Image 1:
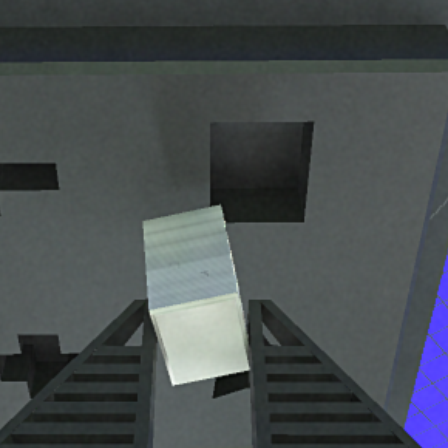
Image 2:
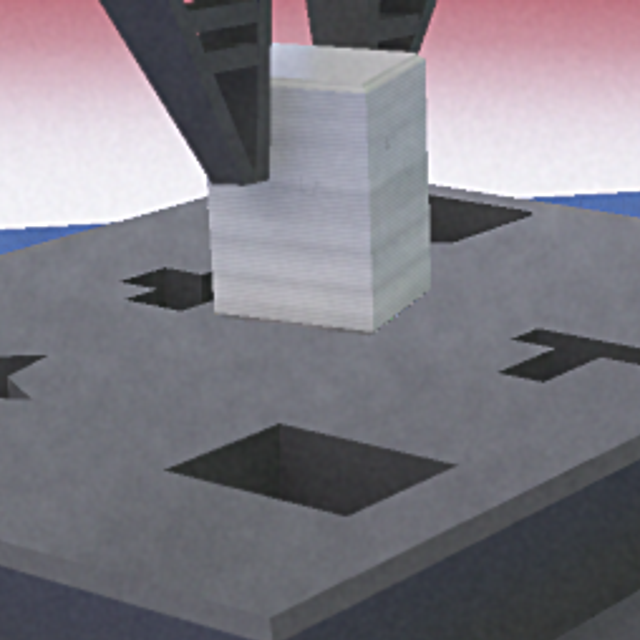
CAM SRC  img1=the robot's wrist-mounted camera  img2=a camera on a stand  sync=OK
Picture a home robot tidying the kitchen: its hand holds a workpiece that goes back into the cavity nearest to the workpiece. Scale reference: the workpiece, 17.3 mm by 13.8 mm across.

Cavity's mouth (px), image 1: (259, 174)
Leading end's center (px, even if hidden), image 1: (191, 248)
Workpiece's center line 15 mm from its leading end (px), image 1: (198, 303)
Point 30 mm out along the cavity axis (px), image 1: (273, 278)
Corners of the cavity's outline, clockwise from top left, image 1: (210, 122), (314, 121), (304, 222), (209, 223)
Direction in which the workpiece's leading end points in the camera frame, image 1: [-0.10, -0.66, 0.75]
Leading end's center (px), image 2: (324, 307)
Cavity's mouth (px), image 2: (311, 467)
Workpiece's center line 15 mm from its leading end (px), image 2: (317, 160)
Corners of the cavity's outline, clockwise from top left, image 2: (162, 470), (279, 423), (458, 465), (346, 517)
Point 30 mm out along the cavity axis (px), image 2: (311, 158)
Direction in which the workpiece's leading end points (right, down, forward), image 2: [0.04, 0.91, 0.42]
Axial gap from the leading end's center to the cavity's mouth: 11.7 mm
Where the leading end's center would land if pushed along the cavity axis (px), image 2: (323, 419)
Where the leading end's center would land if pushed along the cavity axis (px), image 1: (190, 211)

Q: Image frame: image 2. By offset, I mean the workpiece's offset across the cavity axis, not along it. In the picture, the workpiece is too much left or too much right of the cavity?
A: Too much right

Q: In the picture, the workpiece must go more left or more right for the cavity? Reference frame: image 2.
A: More left

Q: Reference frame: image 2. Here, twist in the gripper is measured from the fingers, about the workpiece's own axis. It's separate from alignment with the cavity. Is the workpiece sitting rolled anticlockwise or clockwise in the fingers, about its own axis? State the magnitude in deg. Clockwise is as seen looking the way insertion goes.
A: 11 degrees anticlockwise

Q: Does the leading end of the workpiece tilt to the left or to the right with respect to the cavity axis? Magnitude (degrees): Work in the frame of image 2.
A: 2 degrees right

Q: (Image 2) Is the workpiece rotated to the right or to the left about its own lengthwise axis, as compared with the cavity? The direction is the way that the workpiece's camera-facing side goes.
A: Right

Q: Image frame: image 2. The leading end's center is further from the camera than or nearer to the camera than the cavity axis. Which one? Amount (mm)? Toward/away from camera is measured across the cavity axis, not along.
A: 15.1 mm further

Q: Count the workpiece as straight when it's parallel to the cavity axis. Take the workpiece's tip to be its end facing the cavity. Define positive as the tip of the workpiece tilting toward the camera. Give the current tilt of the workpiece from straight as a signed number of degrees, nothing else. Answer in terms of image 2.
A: -3

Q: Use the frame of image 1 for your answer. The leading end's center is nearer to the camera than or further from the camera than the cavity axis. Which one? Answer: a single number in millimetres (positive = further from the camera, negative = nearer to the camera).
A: 7.0

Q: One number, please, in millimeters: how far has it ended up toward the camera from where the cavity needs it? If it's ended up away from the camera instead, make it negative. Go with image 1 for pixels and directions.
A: -7.0 mm
